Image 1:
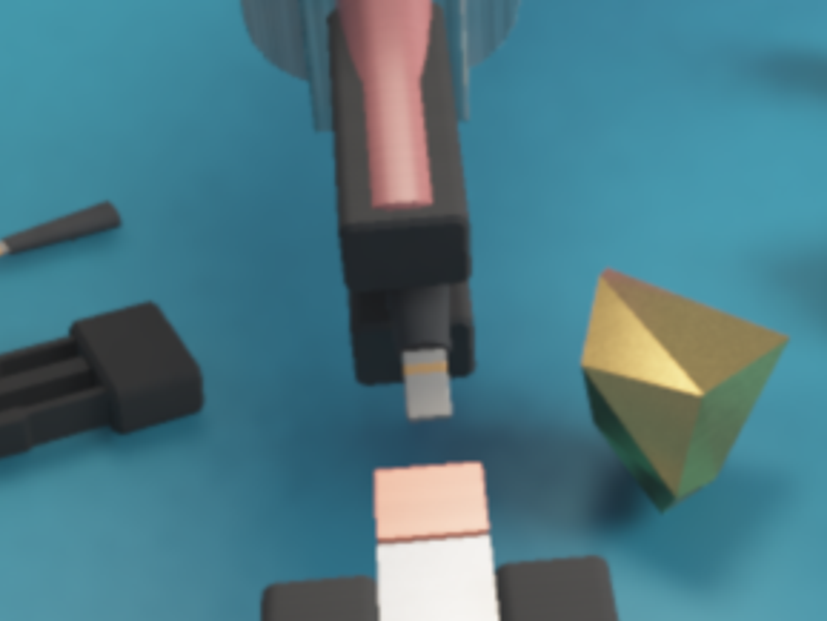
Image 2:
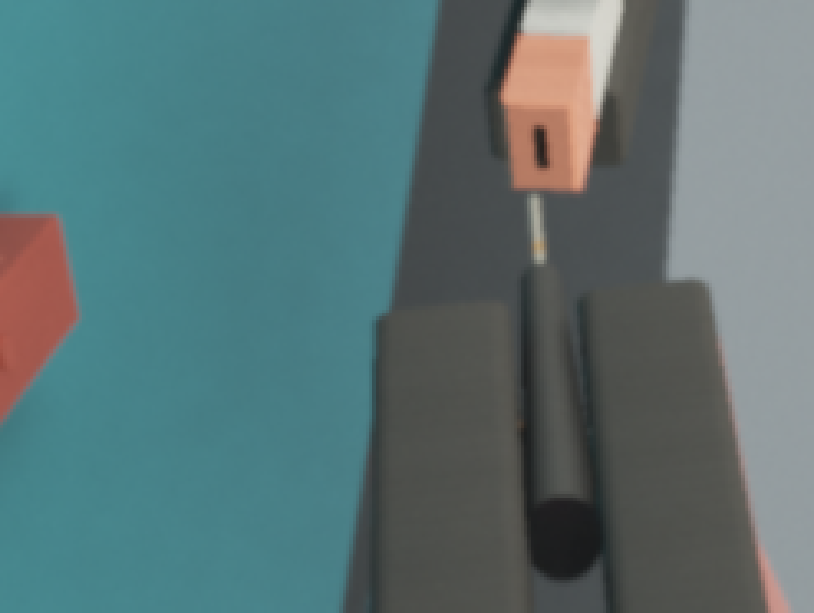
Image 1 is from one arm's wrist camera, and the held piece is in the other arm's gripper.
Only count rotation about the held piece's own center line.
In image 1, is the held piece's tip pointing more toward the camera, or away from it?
Toward

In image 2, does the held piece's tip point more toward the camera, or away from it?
Away

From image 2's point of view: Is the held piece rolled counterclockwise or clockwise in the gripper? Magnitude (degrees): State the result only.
0°
